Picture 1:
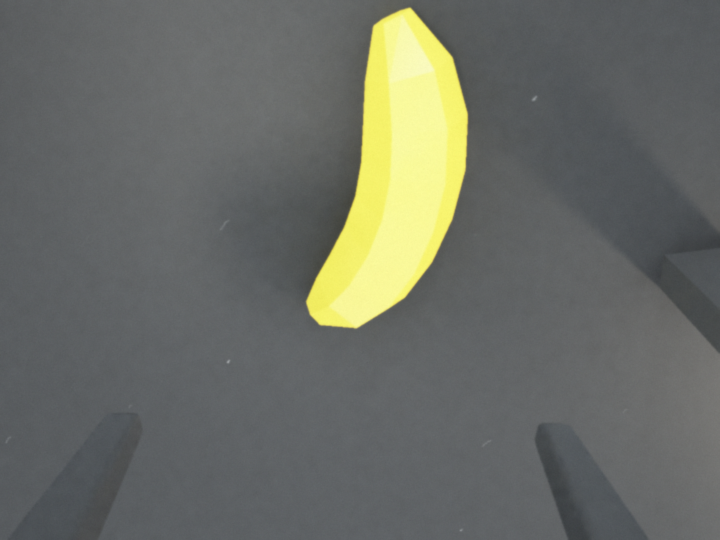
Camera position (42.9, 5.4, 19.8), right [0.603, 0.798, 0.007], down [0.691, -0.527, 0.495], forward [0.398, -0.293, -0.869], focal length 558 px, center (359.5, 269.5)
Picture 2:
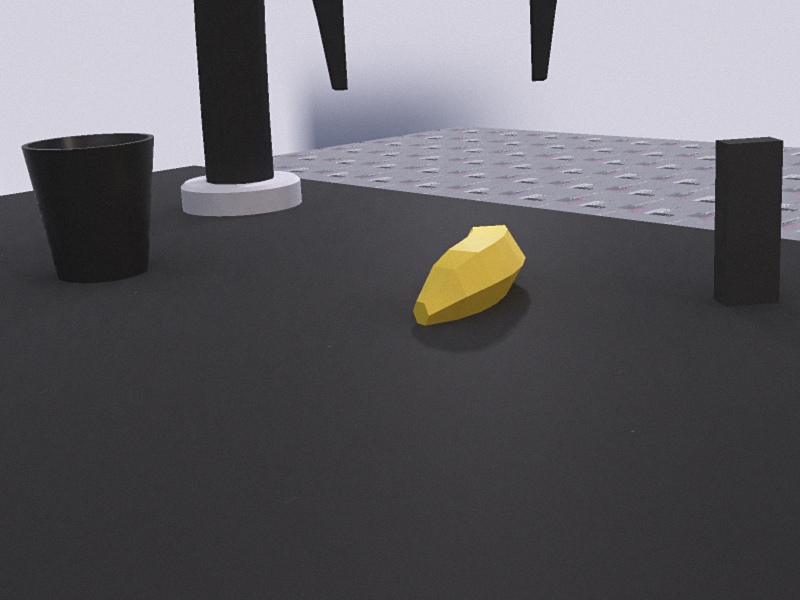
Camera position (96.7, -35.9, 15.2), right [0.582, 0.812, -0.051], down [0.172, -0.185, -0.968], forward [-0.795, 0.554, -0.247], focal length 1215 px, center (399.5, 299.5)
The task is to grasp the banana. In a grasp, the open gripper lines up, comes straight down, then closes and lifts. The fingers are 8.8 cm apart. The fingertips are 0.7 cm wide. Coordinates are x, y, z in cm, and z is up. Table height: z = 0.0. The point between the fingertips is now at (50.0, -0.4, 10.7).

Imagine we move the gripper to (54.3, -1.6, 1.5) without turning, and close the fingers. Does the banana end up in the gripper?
No

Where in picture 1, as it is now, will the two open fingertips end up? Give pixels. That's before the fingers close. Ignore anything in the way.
(279, 329) and (496, 335)

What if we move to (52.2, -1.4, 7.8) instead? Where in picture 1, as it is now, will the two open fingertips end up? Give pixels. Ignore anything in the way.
(209, 408) and (513, 416)

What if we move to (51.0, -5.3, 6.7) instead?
(100, 415) and (377, 422)

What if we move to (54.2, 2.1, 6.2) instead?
(347, 358) and (629, 365)

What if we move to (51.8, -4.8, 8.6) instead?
(108, 475) and (411, 481)

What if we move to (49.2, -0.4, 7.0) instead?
(163, 305) and (484, 314)

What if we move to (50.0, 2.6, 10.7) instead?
(241, 357) and (664, 369)
